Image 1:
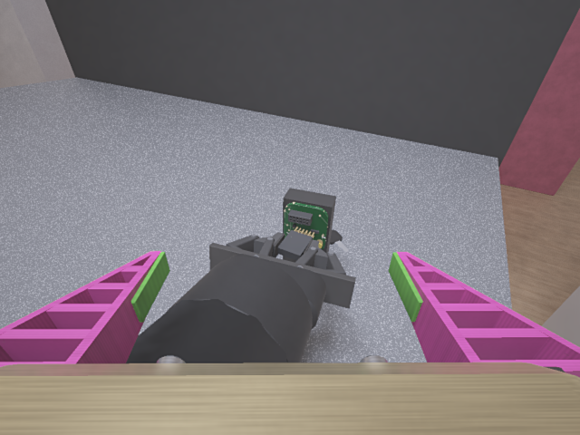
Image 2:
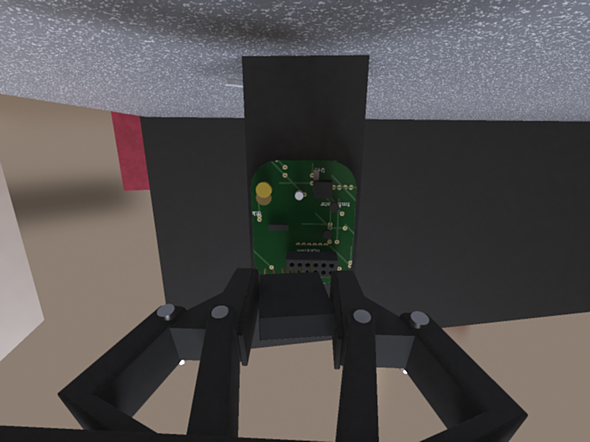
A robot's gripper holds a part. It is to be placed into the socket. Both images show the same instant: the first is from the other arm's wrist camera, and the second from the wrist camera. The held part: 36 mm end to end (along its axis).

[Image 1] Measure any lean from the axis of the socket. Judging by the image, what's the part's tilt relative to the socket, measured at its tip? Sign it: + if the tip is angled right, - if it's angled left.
8°
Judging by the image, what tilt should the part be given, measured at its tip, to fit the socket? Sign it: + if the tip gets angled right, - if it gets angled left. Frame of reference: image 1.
-8°
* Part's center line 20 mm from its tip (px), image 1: (296, 244)
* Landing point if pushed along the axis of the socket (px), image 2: (289, 261)
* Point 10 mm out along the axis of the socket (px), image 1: (296, 226)
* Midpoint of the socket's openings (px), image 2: (311, 268)
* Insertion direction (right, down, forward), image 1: [0.31, -0.55, 0.77]
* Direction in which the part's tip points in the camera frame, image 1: [0.45, -0.53, 0.72]
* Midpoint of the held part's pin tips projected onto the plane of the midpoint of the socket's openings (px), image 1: (308, 224)
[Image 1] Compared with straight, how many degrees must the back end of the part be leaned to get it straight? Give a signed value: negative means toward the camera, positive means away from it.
-3°
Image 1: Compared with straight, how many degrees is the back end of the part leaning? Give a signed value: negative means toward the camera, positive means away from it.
+3°
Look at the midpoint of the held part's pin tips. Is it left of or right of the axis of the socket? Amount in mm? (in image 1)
10.4 mm right
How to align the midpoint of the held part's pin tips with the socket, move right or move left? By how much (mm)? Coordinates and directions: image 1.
10.4 mm left
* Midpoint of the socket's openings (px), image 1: (299, 220)
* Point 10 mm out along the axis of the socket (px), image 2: (311, 279)
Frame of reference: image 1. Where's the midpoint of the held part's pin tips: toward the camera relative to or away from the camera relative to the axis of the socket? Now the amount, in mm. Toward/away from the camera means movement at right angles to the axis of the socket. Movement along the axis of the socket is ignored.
0.2 mm away
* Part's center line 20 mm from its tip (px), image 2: (292, 299)
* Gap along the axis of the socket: 11.4 mm
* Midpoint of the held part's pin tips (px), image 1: (305, 231)
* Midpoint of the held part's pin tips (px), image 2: (287, 273)
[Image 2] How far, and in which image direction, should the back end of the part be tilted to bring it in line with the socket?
9° to the left
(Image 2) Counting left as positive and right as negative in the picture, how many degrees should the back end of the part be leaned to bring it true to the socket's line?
9°
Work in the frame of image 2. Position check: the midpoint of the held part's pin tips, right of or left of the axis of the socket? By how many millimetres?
10.0 mm left
